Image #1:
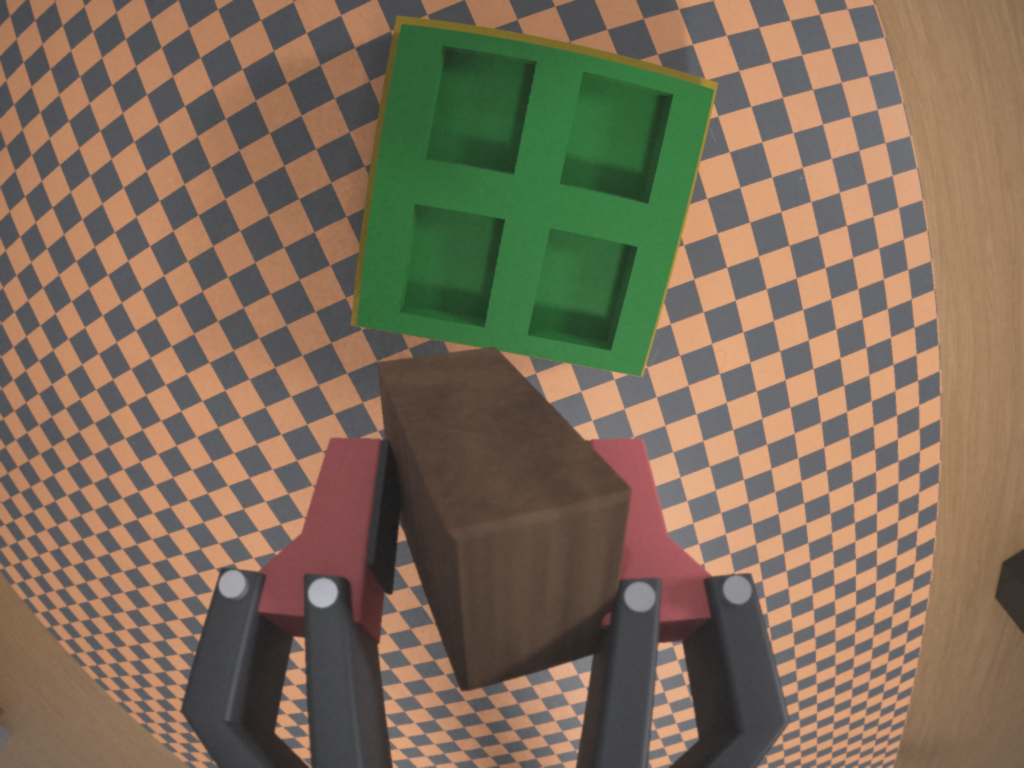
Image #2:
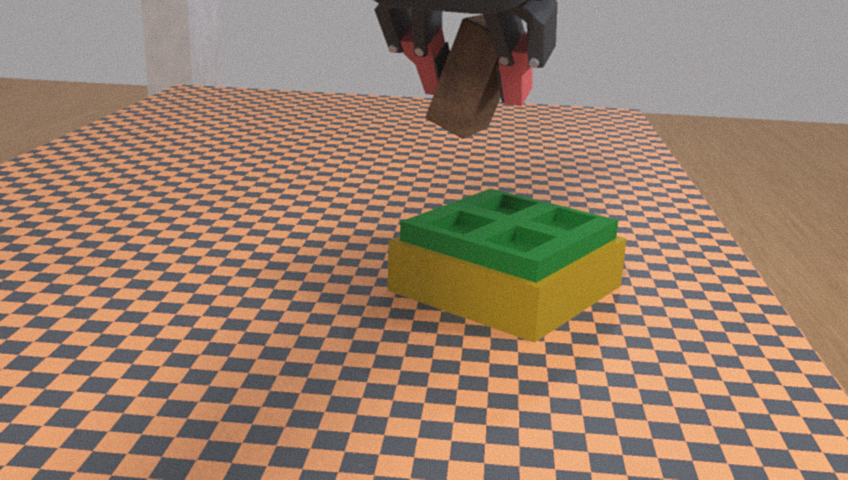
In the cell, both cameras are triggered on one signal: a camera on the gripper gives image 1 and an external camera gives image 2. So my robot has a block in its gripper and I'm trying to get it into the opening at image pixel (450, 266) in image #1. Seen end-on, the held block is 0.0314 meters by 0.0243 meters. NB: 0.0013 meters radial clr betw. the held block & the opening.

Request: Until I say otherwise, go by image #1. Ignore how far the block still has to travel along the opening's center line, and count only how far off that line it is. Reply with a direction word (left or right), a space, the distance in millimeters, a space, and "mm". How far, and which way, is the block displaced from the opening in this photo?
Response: right 9.3 mm
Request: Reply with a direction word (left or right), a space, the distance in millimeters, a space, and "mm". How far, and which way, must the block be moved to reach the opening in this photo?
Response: left 9.3 mm
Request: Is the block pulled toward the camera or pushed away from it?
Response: pushed
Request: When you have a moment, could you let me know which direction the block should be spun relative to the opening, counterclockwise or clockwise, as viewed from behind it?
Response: Clockwise
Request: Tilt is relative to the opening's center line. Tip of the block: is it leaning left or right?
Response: Left.
